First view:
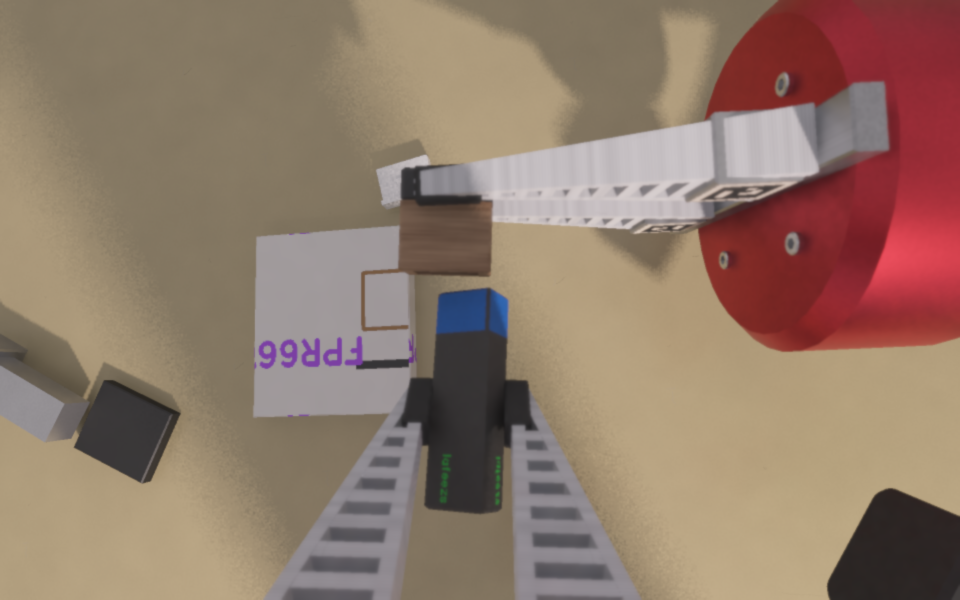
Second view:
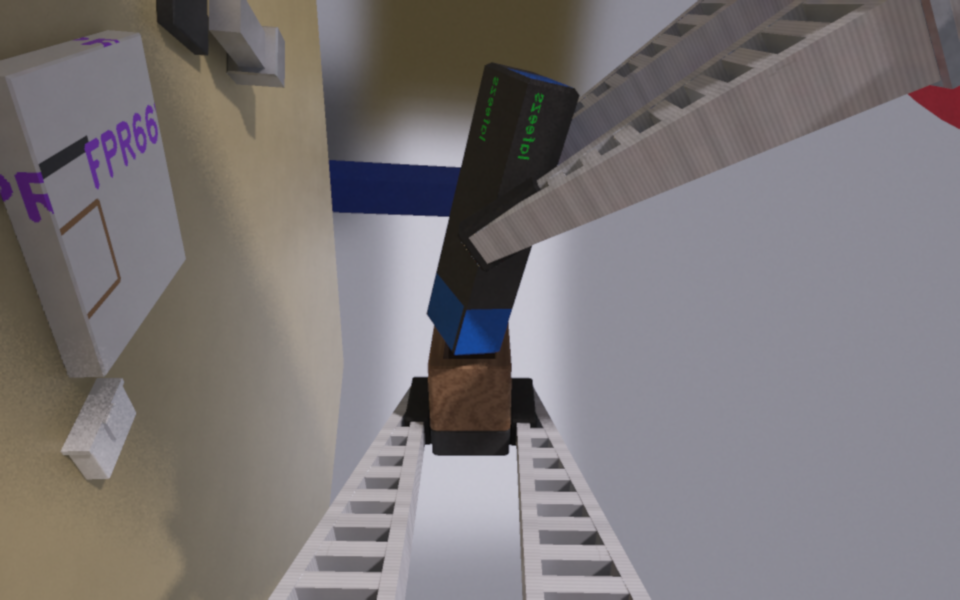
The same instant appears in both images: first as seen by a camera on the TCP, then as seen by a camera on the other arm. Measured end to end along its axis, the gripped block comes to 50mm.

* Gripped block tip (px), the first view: (473, 294)
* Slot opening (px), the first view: (446, 273)
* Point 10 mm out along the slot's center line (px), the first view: (445, 314)
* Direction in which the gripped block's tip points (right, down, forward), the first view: [0.04, -0.96, 0.28]
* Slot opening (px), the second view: (470, 338)
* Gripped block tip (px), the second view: (460, 335)
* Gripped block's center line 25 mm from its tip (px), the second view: (492, 220)
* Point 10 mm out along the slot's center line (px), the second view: (470, 297)
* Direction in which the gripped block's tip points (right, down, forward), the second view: [-0.24, 0.86, 0.44]
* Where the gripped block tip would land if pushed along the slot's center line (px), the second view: (461, 356)
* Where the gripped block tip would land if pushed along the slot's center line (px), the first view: (474, 274)

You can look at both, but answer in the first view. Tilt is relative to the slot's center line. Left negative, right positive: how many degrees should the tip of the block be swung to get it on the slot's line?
-2°

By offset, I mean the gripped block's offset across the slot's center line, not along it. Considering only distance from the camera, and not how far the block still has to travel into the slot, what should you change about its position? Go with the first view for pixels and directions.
Move it closer to the camera

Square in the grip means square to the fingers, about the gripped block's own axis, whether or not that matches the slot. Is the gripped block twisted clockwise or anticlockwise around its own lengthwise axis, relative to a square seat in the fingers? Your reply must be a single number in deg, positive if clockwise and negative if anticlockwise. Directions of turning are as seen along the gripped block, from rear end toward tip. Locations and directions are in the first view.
-27

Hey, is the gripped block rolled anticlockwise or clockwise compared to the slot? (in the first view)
Anticlockwise

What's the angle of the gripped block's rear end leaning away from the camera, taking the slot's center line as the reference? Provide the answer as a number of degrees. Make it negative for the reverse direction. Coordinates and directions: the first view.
-14

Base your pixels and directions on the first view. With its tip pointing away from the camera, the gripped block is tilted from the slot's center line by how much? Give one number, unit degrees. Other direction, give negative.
14
